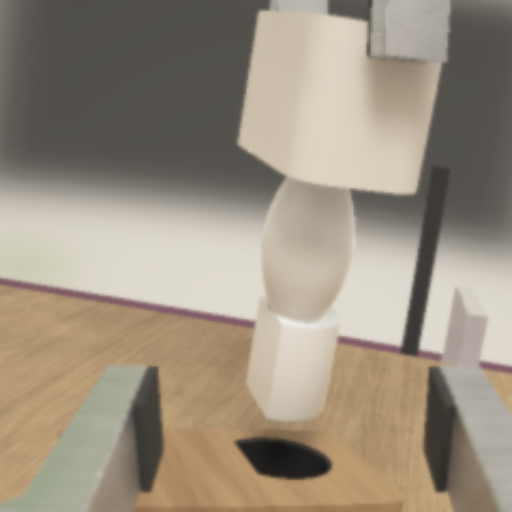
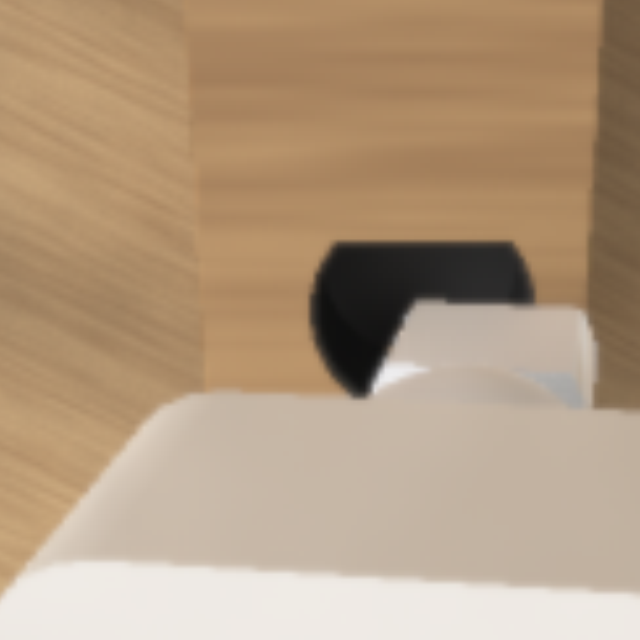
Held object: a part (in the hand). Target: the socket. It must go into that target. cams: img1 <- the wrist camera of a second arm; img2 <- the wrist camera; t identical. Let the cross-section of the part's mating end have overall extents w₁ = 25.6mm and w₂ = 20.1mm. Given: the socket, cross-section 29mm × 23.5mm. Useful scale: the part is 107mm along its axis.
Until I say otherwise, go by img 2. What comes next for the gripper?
Swing the part's rear end 7.9° to the right and 2.9° further from the camera, pivoting on its tip. Move the part 0.9 cm to the left and 0.3 cm nearer to the camera. Then slide it straight in.
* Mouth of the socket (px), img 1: x=278, y=457
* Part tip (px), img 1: x=279, y=402
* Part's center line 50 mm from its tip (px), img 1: x=308, y=235
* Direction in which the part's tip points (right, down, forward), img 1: [-0.16, 0.91, 0.37]
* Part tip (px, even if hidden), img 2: x=497, y=357
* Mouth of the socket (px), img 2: x=422, y=313
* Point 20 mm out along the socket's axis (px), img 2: x=425, y=362
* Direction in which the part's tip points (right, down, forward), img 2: [0.14, -0.43, 0.89]
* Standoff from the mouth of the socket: 1.3 cm
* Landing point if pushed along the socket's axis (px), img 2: x=491, y=325
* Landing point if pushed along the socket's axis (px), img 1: x=273, y=444
